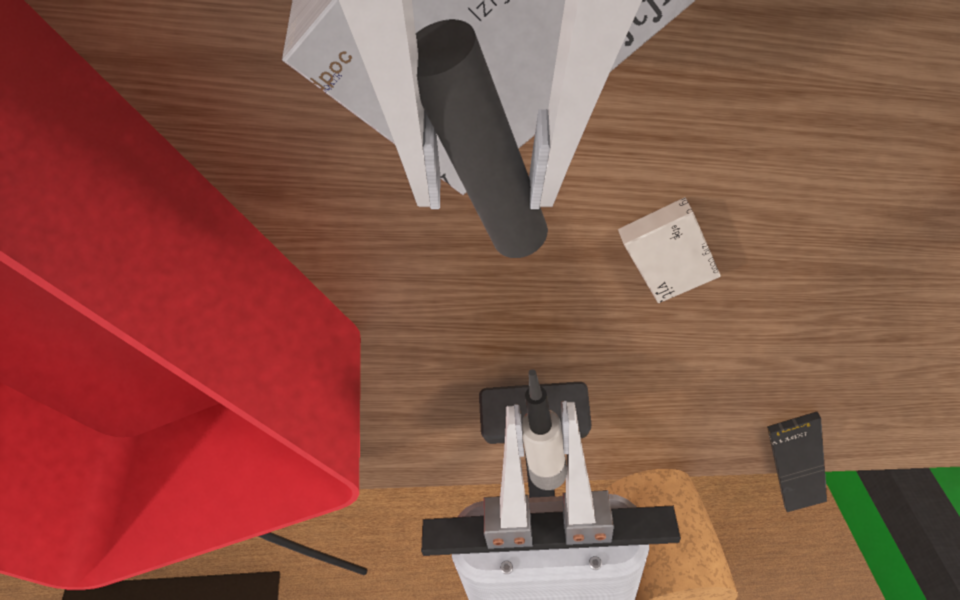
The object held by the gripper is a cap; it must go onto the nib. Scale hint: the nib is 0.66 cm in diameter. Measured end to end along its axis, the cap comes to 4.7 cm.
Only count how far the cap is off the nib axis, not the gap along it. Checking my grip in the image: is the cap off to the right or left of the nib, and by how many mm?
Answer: Right, 2.0 mm
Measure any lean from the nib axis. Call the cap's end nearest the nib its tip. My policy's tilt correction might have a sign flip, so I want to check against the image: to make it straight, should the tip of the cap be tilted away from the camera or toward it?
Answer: The tip should be tilted toward the camera.
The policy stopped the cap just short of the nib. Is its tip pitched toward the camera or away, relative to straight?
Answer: Its tip is pitched away from the camera.
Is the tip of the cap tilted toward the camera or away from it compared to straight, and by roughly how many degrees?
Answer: Away from the camera, 9°
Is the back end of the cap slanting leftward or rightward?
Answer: It slants leftward.
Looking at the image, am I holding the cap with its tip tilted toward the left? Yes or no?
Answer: No
